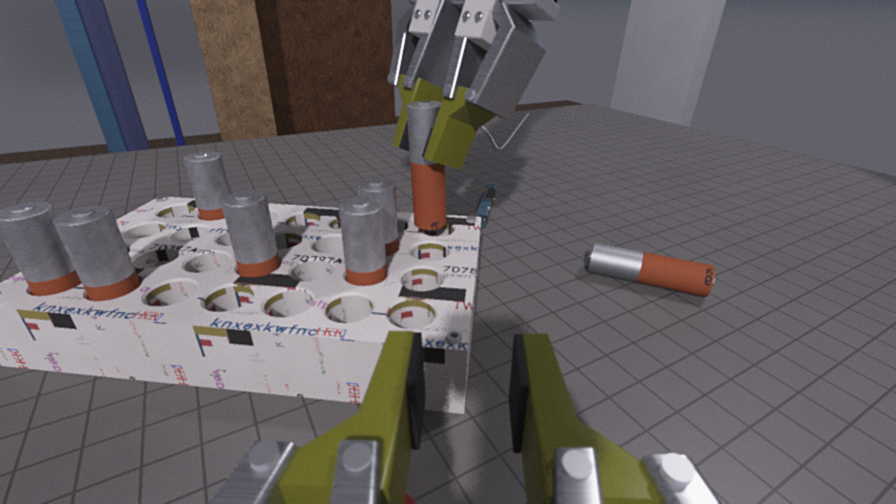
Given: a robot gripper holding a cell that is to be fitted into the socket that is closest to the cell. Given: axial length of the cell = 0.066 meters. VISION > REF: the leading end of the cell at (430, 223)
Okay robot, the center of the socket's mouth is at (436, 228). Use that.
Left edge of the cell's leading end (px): (414, 223)
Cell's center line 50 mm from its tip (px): (426, 134)
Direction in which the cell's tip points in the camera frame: [0.02, 0.87, 0.50]
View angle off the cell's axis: 64°

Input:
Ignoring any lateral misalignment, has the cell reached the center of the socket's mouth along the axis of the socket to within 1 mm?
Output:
Yes
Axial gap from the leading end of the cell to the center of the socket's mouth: 0.7 mm
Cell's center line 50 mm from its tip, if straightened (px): (430, 134)
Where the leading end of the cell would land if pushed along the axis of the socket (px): (430, 224)

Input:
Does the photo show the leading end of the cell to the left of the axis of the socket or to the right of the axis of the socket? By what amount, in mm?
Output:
Left, 3.8 mm

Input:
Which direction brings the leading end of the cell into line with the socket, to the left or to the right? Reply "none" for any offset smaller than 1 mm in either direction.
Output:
Right

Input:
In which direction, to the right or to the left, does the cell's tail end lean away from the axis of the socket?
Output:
Left

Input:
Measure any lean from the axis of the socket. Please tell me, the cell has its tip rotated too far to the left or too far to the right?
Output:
Too far to the right.

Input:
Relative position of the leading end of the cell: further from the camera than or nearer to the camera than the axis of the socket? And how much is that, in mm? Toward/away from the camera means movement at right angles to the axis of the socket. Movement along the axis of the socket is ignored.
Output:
Further, 4.9 mm
